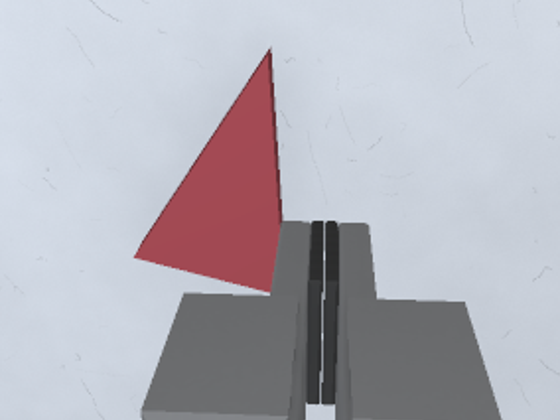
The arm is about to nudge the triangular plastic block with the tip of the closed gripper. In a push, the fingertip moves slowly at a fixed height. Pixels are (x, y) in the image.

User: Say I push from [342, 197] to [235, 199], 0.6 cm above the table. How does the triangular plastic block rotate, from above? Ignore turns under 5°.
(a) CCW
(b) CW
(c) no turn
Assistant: c
